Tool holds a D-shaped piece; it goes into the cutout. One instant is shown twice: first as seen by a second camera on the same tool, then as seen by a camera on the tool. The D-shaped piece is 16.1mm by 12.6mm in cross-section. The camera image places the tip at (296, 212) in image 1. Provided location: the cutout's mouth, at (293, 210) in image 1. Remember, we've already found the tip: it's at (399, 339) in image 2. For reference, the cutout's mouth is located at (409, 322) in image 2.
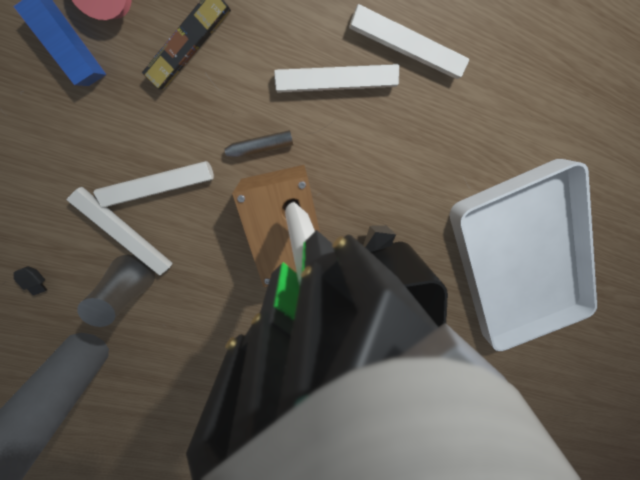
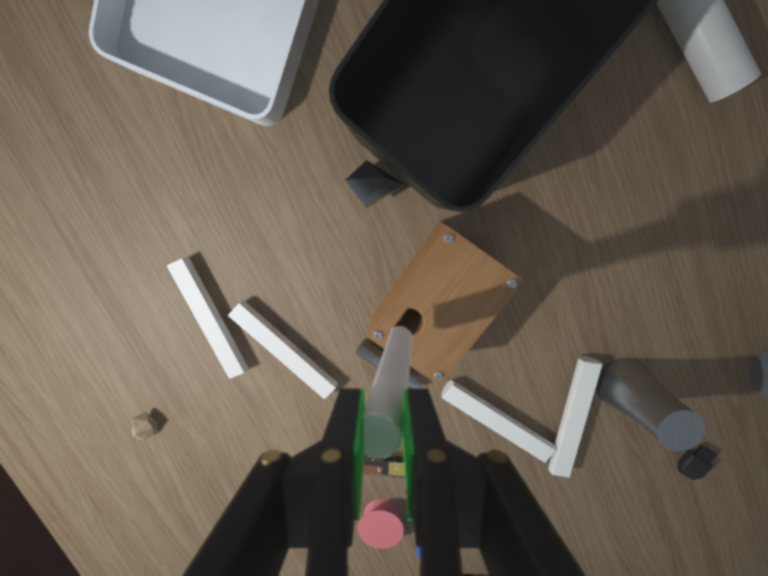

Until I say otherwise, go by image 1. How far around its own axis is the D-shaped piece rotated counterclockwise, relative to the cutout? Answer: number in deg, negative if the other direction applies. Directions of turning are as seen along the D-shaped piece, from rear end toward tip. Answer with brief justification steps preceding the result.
Across its tip, its midline runs from (291, 218) to (301, 206)
Matched to the cutout, that would run from (288, 214) to (304, 210)
So it's rolled about 34° counterclockwise
Final answer: +34

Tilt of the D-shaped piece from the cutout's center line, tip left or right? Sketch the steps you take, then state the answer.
Tip at (296, 212)
30 mm back along its center line: (300, 227)
If it were straight, that would be at (297, 227)
The difference has a component of 3.3 px right
At about 1.59 px/mm, that's 3.3 / 1.59 = 2.1 mm
Its rear end leans asin(2.1 / 30) = 4° that way, so its tip points left
Final answer: Left

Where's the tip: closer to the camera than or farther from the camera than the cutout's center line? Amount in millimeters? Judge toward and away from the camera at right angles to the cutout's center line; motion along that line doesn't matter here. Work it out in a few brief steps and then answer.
Image 1: tip at (296, 212), cutout at (293, 210)
Image 2: tip at (399, 339), cutout at (409, 322)
Let g be the gap along the axis, d the offset away from image 1's camera, and s the offset to the right in image 1
s ≈ 2.3 mm
In image 1 it looks 1.6 mm out along the axis: 0.31 g + 0.95 d - 0.01 s = 1.6
In image 2 it looks 9.7 mm out along the axis: 0.31 g - 0.65 d - 0.7 s = 9.7
Solving: g = 23.8 mm, d = -6.1 mm
Final answer: Closer, 6.1 mm

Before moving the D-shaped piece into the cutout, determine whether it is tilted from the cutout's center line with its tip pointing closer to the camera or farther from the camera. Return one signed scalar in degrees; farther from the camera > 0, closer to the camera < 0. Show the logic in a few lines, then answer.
If it were straight, the D-shaped piece would be seen about 18° from end-on
It's seen about 18° from end-on
Its rear end leans 18 - 18 = 0°
Final answer: 0

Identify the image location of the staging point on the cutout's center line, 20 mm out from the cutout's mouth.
(293, 218)

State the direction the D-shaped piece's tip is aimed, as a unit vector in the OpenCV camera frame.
[-0.16, -0.38, 0.91]

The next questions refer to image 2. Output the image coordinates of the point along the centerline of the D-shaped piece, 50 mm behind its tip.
(390, 374)

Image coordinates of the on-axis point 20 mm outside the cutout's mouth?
(409, 333)

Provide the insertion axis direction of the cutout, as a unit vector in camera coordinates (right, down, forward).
[0.06, -0.22, 0.97]

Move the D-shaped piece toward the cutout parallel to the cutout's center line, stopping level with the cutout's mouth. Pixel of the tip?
(399, 326)

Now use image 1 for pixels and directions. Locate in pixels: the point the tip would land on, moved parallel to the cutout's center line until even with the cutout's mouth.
(295, 202)
